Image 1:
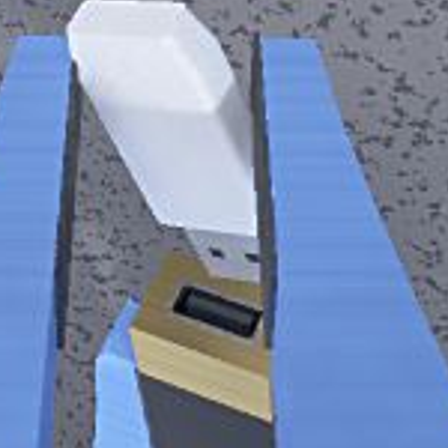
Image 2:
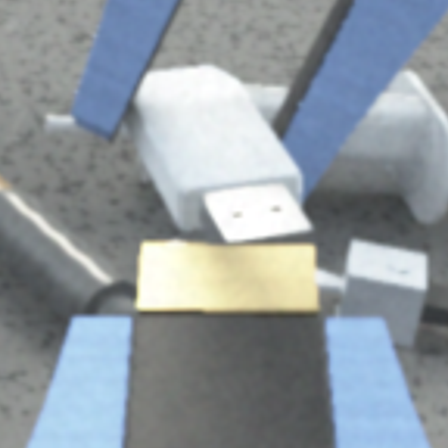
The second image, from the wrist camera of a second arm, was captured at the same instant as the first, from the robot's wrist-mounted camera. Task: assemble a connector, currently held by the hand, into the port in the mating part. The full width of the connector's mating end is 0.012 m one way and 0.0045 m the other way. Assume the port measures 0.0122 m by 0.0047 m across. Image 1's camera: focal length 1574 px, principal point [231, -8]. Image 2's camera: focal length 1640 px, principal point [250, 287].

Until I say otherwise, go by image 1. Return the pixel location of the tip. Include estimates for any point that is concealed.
[255, 268]
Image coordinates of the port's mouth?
[217, 311]
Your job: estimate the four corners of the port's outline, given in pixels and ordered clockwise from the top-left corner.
[184, 283], [264, 312], [250, 340], [170, 311]
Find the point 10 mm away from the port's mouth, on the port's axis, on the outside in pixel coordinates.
[211, 273]
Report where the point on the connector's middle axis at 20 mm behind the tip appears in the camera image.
[204, 170]
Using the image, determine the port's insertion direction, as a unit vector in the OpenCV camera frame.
[0.06, 0.66, 0.75]
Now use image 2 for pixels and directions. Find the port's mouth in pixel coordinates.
[227, 289]
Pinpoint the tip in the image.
[269, 249]
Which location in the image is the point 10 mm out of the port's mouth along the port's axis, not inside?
[227, 243]
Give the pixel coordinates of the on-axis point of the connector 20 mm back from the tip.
[223, 173]
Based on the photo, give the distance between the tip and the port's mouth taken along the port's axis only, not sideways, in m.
0.0116
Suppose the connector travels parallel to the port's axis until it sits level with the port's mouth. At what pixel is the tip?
[271, 301]
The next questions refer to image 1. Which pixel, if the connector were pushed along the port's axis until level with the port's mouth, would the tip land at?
[259, 313]
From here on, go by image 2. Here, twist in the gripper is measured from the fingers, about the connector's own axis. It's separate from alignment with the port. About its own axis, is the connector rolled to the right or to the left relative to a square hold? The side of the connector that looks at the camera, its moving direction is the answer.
left
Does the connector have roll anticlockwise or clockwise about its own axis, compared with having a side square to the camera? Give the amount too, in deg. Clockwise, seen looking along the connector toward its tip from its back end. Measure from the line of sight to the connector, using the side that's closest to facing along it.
28° anticlockwise
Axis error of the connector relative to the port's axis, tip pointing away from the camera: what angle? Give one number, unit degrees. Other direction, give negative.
0
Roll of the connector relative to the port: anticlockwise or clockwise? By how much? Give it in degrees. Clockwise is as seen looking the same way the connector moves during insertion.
2° anticlockwise
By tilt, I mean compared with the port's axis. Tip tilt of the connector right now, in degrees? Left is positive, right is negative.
-17°
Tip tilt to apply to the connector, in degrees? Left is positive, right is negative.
+17°
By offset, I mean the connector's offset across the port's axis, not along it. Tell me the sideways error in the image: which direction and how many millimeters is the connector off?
Right, 5.5 mm
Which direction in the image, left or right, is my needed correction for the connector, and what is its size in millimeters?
Left, 5.5 mm
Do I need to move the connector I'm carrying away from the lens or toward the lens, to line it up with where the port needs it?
I need to move it toward the lens.
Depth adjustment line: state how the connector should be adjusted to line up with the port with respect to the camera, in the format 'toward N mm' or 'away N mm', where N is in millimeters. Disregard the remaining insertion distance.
toward 2.2 mm
